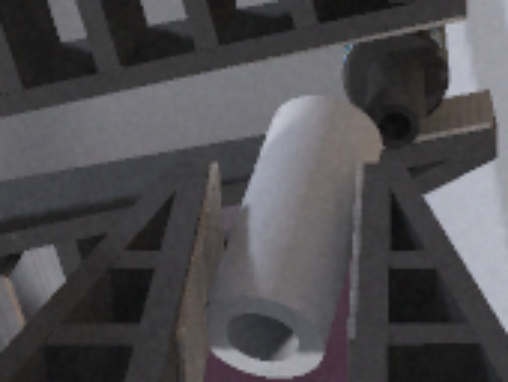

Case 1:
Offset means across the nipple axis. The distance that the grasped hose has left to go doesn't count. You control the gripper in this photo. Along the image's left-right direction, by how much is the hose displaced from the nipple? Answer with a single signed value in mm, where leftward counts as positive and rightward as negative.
+7.2 mm

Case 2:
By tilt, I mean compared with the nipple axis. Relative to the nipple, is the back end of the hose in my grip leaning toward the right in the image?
No

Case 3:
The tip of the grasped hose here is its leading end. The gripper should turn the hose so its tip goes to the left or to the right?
So the tip goes to the left.

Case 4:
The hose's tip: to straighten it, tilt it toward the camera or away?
Away, by 24°.

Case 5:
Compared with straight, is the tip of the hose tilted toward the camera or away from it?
The tip is tilted 24° toward the camera.

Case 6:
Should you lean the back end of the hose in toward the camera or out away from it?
toward
